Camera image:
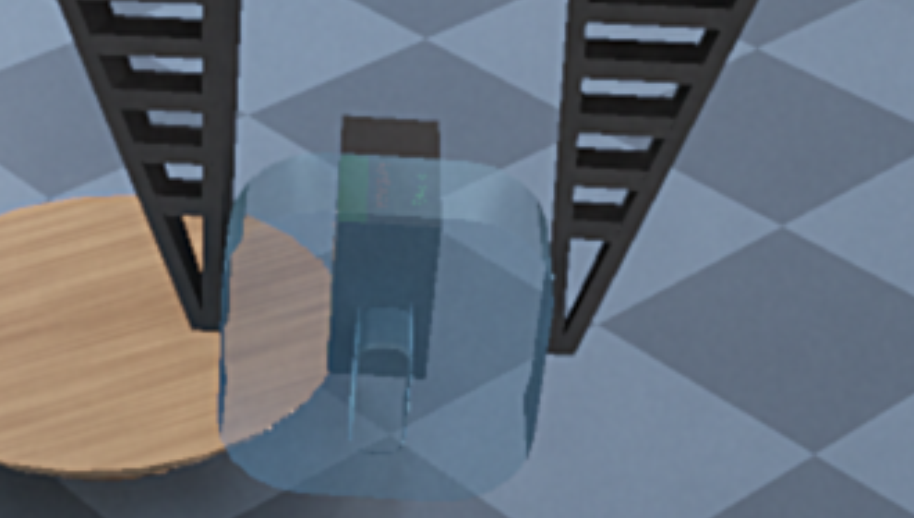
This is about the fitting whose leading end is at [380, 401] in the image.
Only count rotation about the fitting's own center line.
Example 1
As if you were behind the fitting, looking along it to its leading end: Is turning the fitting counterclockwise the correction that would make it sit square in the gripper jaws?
no

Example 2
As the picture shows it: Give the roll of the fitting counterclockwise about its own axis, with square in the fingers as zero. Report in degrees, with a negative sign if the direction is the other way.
-3.4

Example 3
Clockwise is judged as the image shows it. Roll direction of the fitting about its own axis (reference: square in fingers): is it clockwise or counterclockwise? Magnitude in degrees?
clockwise, 3.4 deg

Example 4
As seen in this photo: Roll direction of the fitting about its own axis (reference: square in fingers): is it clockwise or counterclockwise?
clockwise
